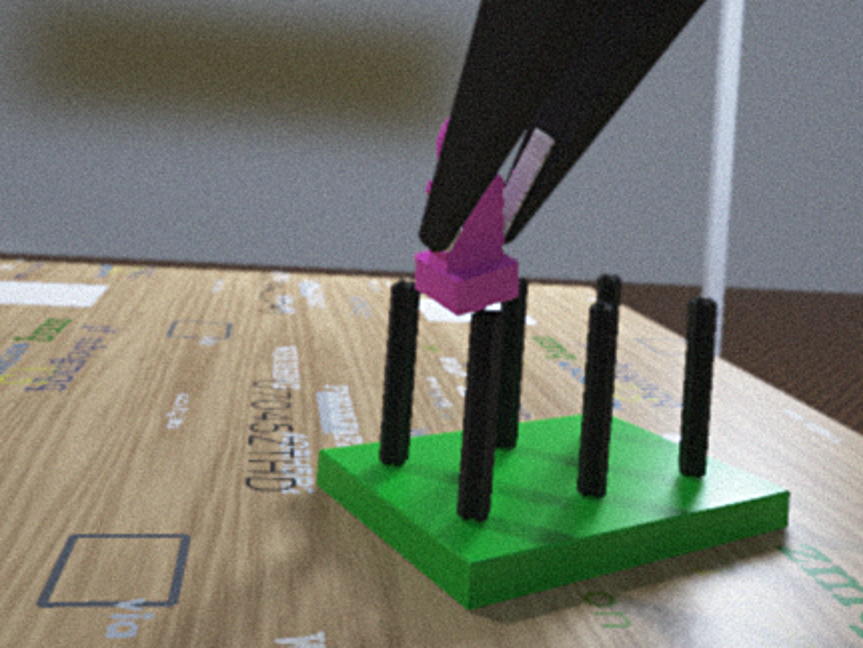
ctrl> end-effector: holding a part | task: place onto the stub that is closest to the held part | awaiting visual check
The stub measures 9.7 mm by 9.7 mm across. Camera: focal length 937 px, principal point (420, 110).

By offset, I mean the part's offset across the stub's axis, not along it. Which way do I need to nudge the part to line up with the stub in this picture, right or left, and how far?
Right, 6.3 mm
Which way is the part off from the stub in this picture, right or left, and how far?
Left, 6.3 mm
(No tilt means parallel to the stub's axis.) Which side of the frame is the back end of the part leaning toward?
Left
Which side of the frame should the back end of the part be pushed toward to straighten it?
Right
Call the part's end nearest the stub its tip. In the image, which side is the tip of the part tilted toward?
Right
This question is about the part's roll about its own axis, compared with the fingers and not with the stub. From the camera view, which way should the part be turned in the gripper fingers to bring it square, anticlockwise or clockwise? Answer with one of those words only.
anticlockwise
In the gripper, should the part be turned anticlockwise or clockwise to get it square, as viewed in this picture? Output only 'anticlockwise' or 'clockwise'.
anticlockwise
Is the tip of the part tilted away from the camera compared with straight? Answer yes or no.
yes
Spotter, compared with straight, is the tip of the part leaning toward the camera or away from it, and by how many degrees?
Away from the camera, 17°
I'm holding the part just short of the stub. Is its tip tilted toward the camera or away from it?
Away from the camera.
